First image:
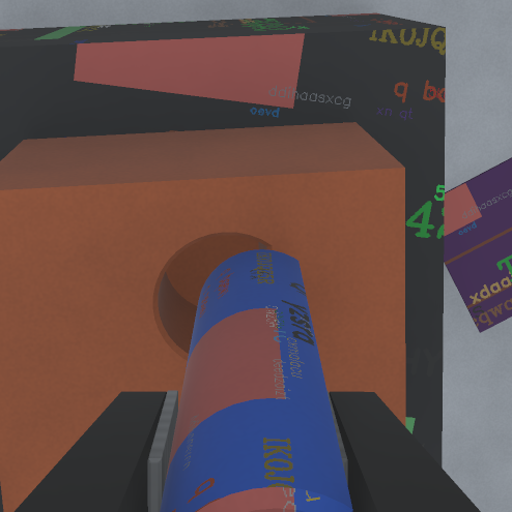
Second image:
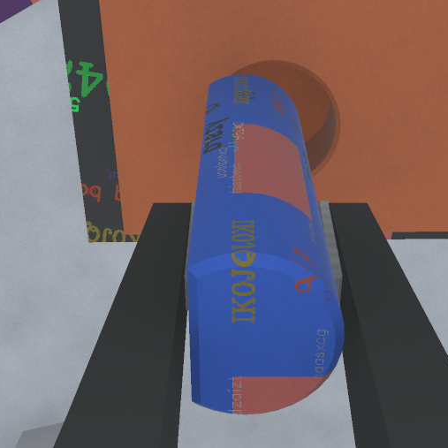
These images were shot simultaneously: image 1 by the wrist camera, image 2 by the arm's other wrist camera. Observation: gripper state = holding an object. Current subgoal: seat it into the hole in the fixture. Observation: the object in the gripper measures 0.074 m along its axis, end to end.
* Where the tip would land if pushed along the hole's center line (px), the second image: [243, 124]
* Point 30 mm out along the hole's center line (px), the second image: [269, 175]
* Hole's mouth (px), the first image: [227, 302]
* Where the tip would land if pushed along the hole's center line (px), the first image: [260, 303]
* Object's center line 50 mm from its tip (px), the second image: [244, 245]
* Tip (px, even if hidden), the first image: [261, 309]
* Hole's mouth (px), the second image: [273, 126]
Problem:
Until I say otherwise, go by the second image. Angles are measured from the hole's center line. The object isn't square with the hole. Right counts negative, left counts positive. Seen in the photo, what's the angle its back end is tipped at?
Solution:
-4°
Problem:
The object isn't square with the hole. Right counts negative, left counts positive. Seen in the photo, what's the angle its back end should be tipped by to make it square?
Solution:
4°
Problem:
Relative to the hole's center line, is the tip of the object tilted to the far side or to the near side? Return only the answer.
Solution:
Near side
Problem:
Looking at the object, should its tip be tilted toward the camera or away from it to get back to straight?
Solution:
away
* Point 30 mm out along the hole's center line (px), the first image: [234, 387]
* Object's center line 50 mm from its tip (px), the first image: [268, 463]
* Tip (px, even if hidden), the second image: [242, 128]
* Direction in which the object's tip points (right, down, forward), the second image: [0.00, -0.44, 0.90]
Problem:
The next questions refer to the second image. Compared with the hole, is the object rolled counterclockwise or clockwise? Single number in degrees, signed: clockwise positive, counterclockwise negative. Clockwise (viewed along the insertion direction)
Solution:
3
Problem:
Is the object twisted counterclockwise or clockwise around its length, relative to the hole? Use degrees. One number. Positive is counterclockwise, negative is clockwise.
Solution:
-3
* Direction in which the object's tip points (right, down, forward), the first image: [0.00, -0.12, 0.99]
